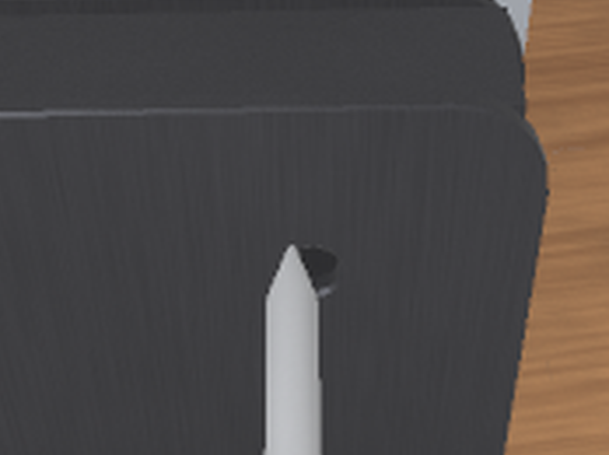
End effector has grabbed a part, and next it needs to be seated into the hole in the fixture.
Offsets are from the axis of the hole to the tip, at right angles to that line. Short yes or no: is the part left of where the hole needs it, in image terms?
Yes
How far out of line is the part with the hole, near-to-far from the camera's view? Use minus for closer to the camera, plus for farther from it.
-13.2 mm
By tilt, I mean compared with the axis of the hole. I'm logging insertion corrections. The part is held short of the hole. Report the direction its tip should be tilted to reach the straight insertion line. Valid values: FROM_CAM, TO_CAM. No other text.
FROM_CAM
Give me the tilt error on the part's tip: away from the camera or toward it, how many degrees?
Toward the camera, 3.9°
